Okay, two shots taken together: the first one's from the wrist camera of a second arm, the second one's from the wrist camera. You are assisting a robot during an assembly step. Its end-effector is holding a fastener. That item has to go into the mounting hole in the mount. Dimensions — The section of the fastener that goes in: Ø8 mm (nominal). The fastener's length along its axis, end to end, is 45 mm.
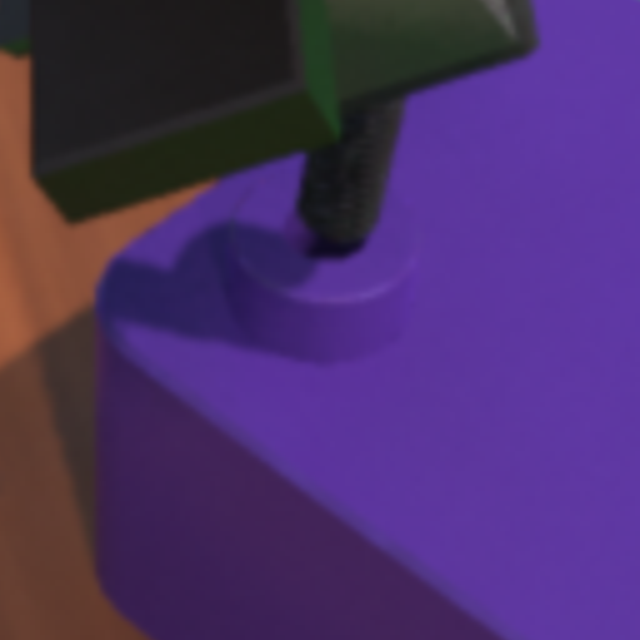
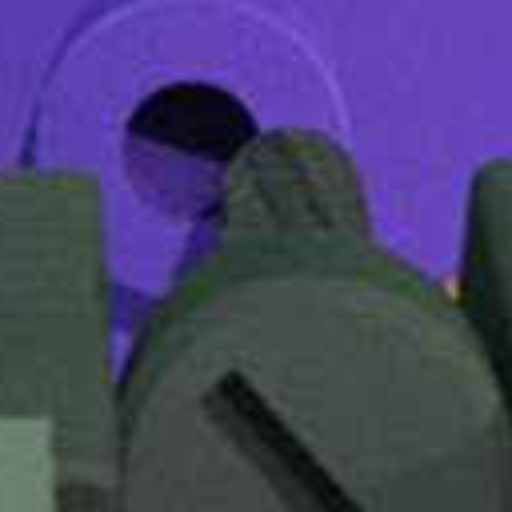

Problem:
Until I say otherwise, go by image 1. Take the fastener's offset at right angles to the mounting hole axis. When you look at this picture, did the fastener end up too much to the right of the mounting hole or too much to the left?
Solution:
right
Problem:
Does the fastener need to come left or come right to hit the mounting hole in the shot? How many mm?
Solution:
Left, 0.9 mm
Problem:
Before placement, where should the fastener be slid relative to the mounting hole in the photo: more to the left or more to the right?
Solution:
It should be slid more to the left.
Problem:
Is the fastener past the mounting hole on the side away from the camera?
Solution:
No
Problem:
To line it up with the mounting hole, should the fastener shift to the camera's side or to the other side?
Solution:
the other side
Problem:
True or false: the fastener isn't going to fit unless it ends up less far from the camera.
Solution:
False
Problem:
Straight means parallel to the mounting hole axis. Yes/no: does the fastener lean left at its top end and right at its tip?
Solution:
no
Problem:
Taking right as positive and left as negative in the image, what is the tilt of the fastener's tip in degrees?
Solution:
-5°
